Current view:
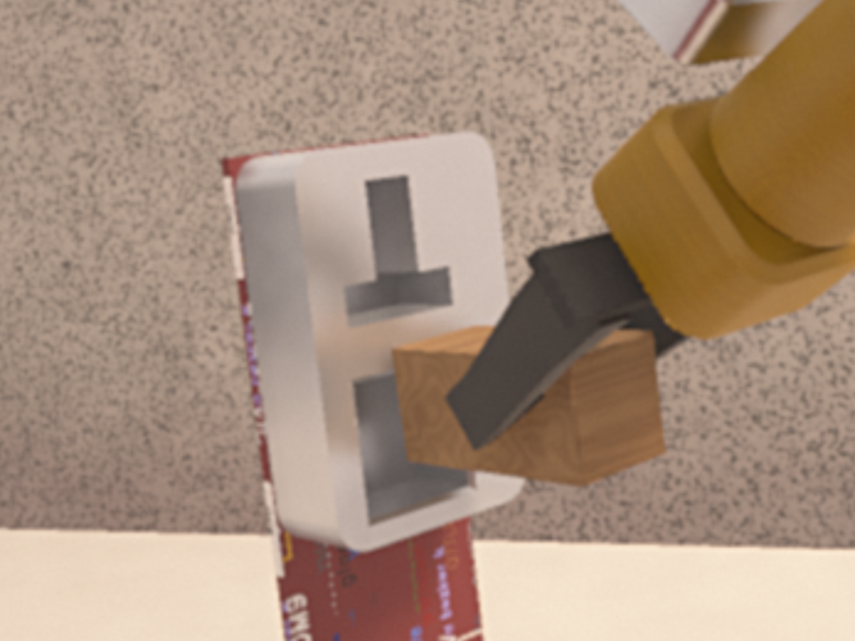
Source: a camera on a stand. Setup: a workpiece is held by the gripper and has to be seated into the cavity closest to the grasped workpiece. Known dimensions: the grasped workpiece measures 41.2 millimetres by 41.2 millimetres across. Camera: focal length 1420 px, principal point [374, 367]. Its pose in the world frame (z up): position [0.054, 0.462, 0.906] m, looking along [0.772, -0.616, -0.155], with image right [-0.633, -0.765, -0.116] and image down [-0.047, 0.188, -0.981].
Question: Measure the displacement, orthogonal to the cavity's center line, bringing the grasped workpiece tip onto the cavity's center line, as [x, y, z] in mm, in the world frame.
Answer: [0.0, 13.6, -14.0]

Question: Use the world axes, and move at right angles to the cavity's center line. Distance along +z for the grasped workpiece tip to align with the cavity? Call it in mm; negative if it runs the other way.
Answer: -14.0

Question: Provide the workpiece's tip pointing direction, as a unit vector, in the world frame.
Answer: [1.00, 0.00, 0.00]

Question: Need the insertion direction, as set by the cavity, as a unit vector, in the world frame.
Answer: [1.00, 0.00, 0.00]

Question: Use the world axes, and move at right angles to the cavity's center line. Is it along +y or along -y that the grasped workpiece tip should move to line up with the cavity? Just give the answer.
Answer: +y

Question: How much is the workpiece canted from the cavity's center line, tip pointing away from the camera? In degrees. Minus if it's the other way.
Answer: 0.0

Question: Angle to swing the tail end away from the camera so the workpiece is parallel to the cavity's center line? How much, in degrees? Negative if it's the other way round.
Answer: 0.0

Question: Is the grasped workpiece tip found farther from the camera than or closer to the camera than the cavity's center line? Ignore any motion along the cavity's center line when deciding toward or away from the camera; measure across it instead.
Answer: Farther

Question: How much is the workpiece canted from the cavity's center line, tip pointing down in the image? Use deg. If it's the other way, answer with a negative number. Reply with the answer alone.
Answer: 0.0
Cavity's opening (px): [416, 437]
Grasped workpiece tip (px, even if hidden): [440, 391]
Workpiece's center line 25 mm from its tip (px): [487, 396]
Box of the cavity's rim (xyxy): [356, 358, 472, 519]
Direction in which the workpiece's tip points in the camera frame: [-0.63, -0.05, 0.77]
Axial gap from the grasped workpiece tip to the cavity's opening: 0.2 mm
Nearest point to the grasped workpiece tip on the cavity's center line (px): [416, 437]
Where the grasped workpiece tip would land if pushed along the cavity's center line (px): [440, 391]
